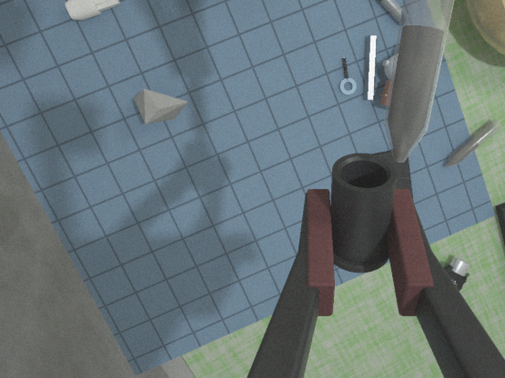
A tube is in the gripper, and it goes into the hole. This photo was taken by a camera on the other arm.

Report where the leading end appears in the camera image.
(399, 160)

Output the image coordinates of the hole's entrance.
(364, 171)

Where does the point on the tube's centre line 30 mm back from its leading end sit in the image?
(421, 38)

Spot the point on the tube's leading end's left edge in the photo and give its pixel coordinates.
(393, 159)

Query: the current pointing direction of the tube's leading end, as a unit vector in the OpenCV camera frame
[-0.06, 0.89, 0.46]

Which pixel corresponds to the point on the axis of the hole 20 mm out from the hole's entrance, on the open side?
(370, 105)

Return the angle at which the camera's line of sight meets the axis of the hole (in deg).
53°

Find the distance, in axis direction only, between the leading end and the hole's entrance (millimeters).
7.6 mm

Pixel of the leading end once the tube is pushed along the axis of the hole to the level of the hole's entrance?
(395, 184)

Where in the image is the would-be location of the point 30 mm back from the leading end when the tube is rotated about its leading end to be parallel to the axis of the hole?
(416, 44)

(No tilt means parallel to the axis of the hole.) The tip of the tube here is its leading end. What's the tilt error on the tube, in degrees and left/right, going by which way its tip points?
2° left

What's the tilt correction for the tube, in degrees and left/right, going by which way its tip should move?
2° right

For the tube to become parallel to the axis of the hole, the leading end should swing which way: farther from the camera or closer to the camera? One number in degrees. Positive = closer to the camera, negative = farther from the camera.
-8

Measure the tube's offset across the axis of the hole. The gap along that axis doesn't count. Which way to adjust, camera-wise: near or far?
Far.

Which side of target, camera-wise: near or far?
Near.
